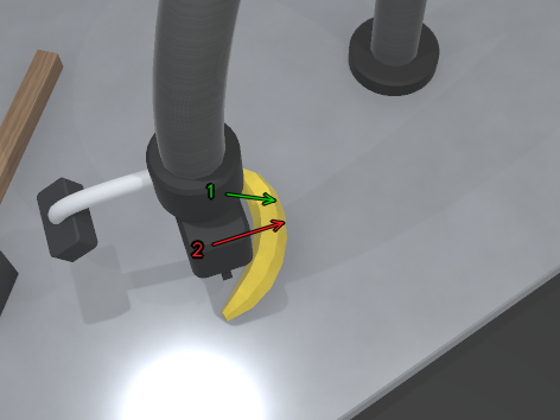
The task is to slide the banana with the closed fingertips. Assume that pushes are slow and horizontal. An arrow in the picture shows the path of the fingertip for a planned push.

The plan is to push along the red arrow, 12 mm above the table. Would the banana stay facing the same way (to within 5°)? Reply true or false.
false
